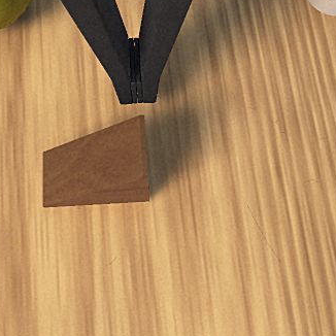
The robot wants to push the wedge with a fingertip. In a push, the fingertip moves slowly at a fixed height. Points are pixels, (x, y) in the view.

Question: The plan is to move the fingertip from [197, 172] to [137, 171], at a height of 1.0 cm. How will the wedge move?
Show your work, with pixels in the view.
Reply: In the view, it goes mostly left.
The center of mass is at [107, 168].
The push's line passes through the center of mass.
Pushing left, through the center of mass, slides it with almost no turn.
Answer: It slides along with almost no turn.
